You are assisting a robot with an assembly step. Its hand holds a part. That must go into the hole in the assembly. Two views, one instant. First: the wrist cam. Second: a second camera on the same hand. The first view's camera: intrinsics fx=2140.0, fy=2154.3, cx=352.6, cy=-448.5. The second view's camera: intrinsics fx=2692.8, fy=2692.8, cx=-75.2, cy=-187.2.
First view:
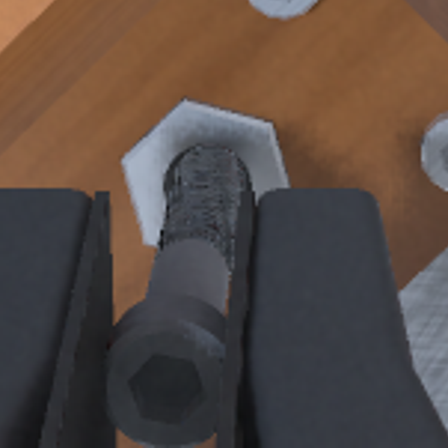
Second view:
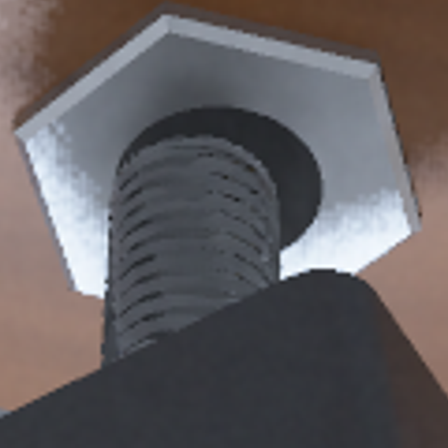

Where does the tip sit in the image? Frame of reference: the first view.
[210, 177]

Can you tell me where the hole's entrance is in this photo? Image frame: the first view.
[207, 186]

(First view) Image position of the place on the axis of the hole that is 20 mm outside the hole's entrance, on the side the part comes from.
[186, 303]

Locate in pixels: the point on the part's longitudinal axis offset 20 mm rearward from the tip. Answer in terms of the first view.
[187, 290]

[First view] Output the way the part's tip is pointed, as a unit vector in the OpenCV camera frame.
[0.02, -0.12, 0.99]

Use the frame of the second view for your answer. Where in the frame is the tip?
[194, 196]

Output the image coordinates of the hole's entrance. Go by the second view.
[218, 188]

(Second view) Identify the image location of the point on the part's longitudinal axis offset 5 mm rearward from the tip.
[192, 293]

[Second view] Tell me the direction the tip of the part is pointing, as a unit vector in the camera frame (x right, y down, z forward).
[0.10, -0.53, 0.84]

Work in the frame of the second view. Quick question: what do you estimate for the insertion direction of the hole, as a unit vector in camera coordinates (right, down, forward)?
[0.09, -0.52, 0.85]

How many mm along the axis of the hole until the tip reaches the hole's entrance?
0.2 mm

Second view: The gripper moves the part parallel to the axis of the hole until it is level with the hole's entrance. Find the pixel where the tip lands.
[194, 193]

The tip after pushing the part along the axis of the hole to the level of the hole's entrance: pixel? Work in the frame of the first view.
[210, 177]

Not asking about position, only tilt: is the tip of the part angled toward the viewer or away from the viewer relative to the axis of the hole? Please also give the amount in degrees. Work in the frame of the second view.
1° toward

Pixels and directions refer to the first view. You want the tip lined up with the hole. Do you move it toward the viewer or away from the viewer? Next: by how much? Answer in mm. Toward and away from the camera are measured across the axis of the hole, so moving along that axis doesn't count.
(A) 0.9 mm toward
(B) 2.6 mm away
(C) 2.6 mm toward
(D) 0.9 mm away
D

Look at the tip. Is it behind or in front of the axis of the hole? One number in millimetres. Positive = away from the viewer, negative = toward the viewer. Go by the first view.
-0.9
